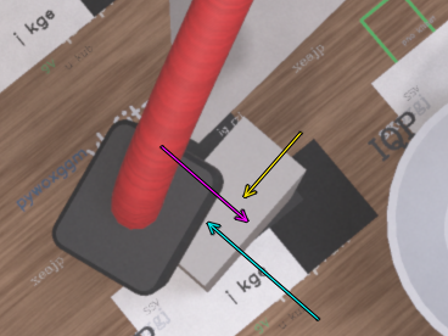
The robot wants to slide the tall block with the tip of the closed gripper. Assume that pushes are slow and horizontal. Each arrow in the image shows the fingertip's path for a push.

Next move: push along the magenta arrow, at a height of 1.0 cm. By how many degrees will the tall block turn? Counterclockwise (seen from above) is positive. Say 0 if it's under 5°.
-50
